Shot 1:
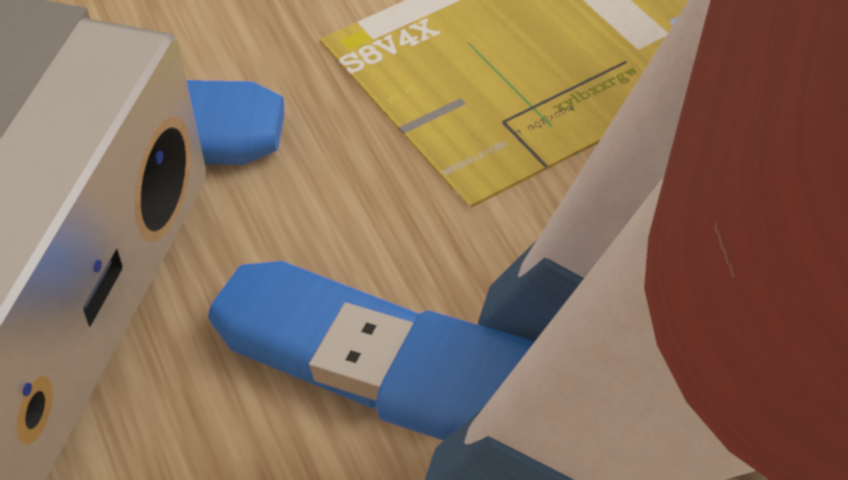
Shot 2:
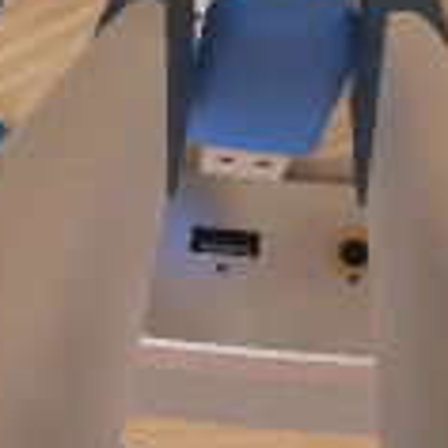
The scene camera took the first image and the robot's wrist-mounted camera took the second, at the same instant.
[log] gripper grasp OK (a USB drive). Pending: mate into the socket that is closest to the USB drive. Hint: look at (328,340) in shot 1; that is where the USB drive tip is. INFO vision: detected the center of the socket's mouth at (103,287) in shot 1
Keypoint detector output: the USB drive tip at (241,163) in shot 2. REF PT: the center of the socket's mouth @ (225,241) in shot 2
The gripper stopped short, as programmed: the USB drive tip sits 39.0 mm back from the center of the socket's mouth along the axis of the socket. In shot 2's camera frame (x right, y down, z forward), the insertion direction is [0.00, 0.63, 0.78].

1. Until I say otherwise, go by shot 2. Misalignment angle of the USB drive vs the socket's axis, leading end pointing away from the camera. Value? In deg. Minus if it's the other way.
5
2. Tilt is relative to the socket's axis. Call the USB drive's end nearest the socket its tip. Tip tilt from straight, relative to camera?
5° away from the camera.
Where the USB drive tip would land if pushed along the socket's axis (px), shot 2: (240,264)
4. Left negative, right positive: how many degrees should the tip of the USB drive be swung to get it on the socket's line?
7°
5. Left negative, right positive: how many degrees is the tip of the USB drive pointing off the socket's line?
-7°
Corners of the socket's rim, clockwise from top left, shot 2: (192,225), (261,232), (258,257), (189,251)
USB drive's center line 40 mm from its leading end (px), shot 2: (286,21)
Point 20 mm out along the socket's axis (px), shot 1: (221,314)
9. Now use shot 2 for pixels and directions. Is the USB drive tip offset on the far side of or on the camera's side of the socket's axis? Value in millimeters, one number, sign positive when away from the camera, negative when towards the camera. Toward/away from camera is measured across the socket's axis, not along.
-4.6
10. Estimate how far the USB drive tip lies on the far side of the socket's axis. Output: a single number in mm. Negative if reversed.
-4.6
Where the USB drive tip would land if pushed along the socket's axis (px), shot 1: (89,286)
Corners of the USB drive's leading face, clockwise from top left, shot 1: (344,301), (349,318), (313,381), (307,363)
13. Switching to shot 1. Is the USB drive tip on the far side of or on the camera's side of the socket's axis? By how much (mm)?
Camera's side, 5.3 mm
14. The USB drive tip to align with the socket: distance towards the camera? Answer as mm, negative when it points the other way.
-5.3
